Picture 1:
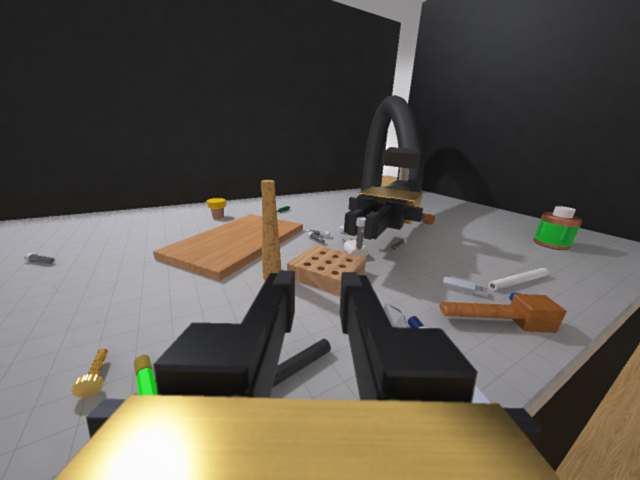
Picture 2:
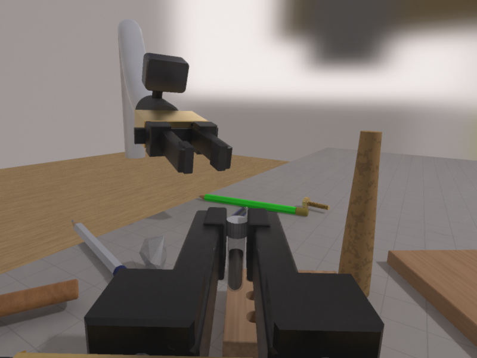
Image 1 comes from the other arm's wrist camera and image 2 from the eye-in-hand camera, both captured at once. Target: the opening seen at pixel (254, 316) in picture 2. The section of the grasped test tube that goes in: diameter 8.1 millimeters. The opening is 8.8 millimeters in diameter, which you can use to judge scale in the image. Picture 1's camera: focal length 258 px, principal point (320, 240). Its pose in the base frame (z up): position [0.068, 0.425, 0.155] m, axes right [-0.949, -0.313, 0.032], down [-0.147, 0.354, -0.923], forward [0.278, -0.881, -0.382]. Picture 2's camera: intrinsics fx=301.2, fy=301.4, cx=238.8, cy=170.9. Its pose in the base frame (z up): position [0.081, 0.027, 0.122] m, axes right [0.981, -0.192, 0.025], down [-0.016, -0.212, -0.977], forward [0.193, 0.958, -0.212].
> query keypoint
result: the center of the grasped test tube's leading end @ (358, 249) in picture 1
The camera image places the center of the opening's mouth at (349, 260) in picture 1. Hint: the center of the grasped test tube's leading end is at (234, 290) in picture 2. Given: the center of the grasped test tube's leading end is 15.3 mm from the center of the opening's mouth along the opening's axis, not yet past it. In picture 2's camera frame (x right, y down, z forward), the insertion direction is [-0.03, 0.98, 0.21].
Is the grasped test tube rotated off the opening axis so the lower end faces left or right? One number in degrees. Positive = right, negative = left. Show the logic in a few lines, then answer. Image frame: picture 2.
Lower end at (234, 290)
30 mm back along its center line: (236, 233)
If it were straight, that would be at (236, 233)
The difference has a component of 0.6 px right
At about 2.13 px/mm, that's 0.6 / 2.13 = 0.3 mm
Its tail end leans asin(0.3 / 30) = 1° that way, so its lower end points left
Answer: -1
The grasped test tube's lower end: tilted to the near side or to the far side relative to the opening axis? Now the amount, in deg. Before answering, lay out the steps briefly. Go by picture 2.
If it were straight, the grasped test tube would be seen about 56° from end-on
It's seen about 56° from end-on
Its tail end leans 56 - 56 = 0°
Answer: 0 deg
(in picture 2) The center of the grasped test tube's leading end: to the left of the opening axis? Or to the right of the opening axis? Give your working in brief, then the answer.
Lower end at (234, 290), opening at (254, 316)
Gap along the axis ≈ 15.3 mm
Pushed straight in, it lands at (234, 317)
Its miss has a component of 20.5 px left
Scale that way ≈ 1.99 px/mm
Offset = 20.5 / 1.99 = 10.3 mm
Answer: Left
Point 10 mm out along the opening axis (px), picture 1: (349, 252)
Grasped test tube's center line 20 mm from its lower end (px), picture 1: (360, 233)
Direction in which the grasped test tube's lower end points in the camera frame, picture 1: [-0.02, 0.93, 0.38]
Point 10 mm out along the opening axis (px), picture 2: (255, 298)
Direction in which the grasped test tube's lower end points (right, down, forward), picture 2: [-0.04, 0.98, 0.21]
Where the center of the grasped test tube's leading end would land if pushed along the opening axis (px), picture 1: (357, 261)
